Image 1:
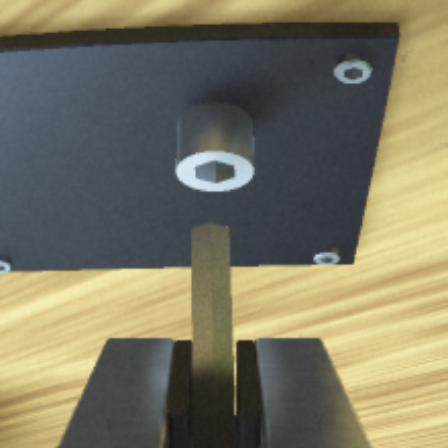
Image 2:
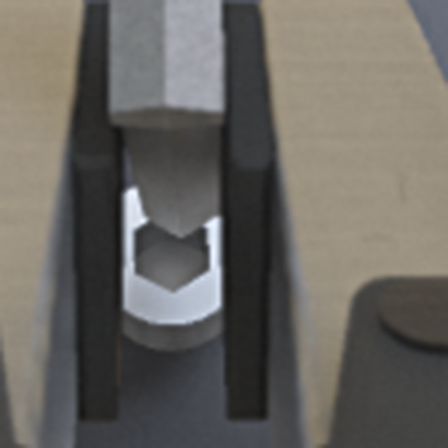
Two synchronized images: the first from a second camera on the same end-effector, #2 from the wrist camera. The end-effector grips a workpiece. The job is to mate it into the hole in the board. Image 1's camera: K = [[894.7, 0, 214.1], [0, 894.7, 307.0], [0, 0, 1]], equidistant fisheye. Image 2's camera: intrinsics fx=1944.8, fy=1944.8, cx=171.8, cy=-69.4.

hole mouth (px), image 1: (215, 172)
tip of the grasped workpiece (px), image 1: (210, 233)
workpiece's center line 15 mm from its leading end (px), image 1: (212, 332)
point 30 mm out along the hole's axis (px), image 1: (215, 386)
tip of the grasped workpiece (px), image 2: (180, 195)
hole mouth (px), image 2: (171, 250)
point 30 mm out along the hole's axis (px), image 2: (170, 100)
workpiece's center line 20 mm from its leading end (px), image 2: (175, 141)
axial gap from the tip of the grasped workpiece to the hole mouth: 0.9 cm
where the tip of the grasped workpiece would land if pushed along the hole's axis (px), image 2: (180, 232)
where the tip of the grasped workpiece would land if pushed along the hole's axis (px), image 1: (210, 176)

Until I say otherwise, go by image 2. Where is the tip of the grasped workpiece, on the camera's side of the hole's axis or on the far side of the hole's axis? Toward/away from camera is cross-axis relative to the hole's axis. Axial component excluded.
far side

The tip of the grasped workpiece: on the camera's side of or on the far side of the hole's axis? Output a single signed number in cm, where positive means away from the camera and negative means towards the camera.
0.1

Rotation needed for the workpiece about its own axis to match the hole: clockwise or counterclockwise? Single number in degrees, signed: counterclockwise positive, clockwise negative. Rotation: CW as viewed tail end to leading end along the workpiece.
3

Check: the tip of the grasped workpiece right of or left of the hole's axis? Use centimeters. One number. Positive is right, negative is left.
0.1

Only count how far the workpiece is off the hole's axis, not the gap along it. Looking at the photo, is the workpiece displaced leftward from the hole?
No

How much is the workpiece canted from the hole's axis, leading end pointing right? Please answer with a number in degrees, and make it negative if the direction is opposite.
1

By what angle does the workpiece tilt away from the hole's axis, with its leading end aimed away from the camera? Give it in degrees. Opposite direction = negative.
9

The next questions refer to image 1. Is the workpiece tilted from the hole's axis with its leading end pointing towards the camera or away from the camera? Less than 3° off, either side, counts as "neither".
away

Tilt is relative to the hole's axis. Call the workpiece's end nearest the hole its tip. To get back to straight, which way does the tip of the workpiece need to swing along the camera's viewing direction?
Toward the camera
